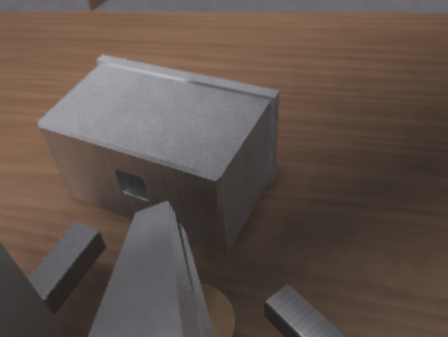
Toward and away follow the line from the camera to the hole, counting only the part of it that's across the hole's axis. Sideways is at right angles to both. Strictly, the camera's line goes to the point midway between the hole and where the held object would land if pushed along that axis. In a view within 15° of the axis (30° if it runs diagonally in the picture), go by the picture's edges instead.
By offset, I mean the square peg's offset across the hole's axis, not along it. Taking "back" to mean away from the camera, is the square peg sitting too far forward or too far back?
too far back

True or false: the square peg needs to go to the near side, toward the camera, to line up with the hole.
True

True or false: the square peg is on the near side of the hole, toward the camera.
False
